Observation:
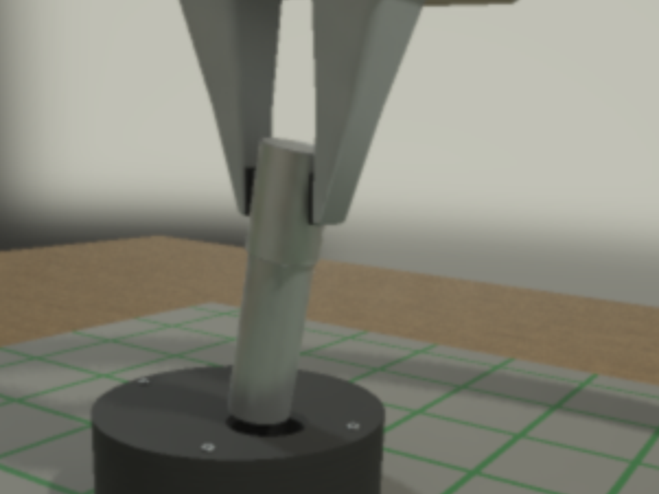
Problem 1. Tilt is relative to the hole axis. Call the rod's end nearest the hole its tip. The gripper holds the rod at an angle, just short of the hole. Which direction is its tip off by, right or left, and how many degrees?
Left, 7.1 degrees

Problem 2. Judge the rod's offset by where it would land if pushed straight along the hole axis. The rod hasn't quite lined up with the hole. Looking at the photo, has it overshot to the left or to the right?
It has overshot to the left.

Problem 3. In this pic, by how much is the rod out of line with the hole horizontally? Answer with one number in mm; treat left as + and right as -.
+3.4 mm

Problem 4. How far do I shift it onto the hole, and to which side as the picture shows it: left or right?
3.4 mm to the right

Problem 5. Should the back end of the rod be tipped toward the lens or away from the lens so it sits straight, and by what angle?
Away from the lens, 6.8°
